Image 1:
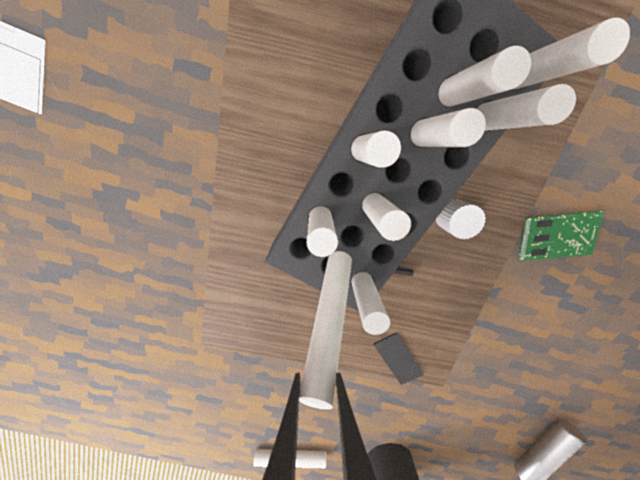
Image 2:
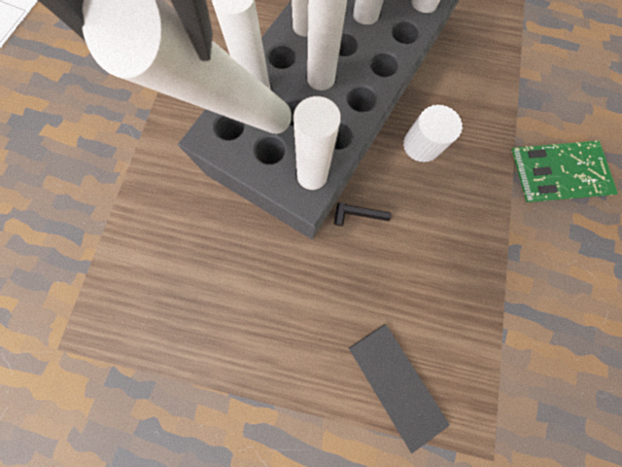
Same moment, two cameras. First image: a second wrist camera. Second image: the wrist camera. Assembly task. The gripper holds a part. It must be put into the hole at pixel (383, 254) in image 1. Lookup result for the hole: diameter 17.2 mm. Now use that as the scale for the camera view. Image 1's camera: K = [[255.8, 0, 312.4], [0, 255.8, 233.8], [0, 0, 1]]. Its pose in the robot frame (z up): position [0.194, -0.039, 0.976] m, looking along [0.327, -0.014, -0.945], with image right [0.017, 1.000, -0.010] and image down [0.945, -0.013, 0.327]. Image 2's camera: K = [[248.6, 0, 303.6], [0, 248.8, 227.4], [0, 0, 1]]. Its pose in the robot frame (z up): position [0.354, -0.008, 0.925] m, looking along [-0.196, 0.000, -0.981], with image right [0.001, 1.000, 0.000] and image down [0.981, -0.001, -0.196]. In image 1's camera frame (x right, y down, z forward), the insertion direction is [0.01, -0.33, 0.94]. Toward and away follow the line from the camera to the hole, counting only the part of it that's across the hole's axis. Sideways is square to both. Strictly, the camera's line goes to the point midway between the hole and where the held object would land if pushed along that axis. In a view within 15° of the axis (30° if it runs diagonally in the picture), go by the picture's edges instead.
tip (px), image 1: (340, 258)
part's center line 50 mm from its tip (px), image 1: (329, 322)
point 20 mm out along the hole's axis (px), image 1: (390, 266)
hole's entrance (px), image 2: (338, 135)
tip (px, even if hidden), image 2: (276, 117)
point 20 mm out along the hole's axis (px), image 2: (343, 112)
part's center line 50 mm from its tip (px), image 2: (230, 90)
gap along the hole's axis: 0.0122 m
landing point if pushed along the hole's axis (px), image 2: (278, 130)
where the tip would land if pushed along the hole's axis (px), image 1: (338, 251)
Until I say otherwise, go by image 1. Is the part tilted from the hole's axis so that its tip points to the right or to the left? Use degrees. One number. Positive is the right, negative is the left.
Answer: +21
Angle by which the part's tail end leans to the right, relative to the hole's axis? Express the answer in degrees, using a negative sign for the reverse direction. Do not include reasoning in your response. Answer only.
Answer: -21
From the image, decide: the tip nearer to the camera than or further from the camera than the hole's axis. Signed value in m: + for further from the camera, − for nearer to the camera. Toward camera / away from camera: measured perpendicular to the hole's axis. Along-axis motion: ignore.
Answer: -0.0162
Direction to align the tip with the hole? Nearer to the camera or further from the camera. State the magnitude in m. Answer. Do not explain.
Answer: further, 0.0162 m
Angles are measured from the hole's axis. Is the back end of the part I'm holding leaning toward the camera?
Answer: No.
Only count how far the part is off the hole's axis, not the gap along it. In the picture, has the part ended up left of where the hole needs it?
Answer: Yes
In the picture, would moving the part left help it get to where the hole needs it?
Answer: No
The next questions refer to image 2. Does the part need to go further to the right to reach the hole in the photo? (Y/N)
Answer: Y
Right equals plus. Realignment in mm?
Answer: 34.2 mm
